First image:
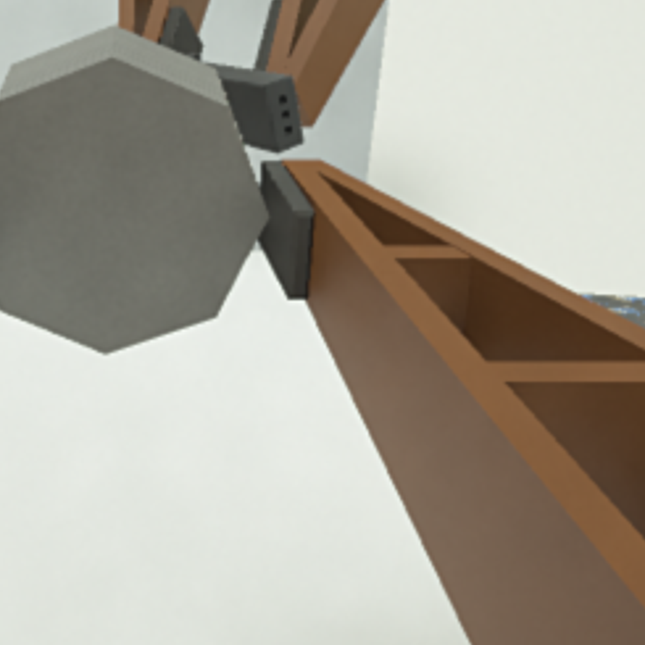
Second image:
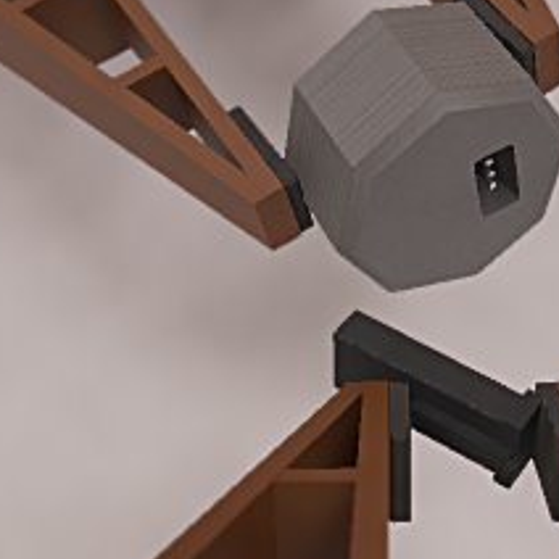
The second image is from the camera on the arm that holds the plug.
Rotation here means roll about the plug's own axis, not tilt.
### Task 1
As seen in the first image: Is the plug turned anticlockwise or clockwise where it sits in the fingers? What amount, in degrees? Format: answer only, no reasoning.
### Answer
3.4° anticlockwise
